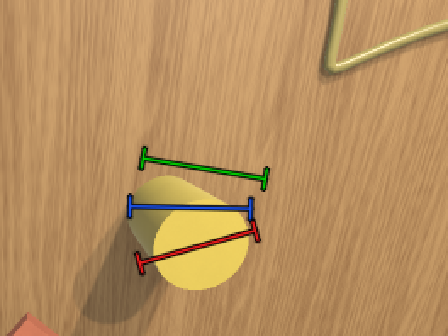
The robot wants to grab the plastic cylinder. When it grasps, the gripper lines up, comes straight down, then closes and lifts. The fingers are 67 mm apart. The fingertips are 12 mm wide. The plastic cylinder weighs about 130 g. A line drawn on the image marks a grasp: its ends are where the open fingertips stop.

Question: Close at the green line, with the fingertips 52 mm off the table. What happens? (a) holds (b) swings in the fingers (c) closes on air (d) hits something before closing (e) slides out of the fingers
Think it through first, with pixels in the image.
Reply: Open fingertips: (143, 158) and (265, 179)
Way in: clear.
Between the pads: nothing. They close 5 mm to the side of it.
Answer: c
